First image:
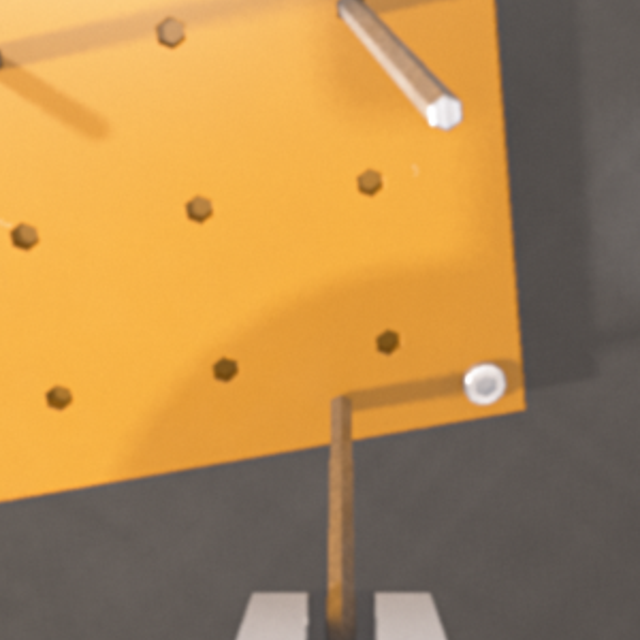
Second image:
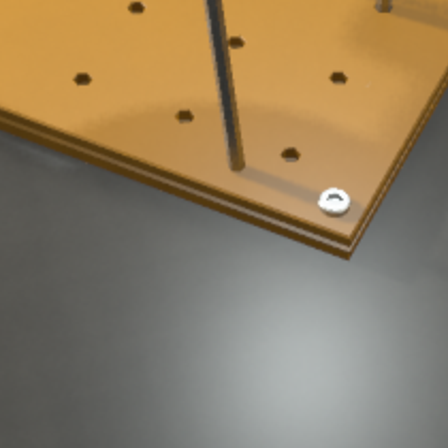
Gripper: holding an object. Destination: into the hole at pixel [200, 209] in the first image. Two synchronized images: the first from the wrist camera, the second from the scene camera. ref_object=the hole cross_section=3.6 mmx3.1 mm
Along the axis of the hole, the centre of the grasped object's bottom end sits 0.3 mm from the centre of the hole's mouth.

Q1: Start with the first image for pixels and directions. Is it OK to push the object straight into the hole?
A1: Not yet. Tilt the object's tail end 8 degrees right, pivoting on its leading end. Turn it 7 degrees counterclockwise, as seen from its tail end. Move the object 10.7 mm left and 30.1 mm towards the camera. Then push it straight in.
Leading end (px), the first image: [341, 404]
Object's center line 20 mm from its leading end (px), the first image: [341, 483]
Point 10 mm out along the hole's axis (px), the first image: [204, 236]
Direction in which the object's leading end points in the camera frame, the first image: [0.00, -0.37, 0.93]
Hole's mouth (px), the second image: [236, 42]
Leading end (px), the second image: [237, 167]
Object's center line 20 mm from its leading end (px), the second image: [224, 82]
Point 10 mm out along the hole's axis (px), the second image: [237, 3]
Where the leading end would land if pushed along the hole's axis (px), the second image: [237, 168]
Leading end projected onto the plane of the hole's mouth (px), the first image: [340, 403]

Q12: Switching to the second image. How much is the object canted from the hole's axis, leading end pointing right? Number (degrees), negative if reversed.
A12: 8
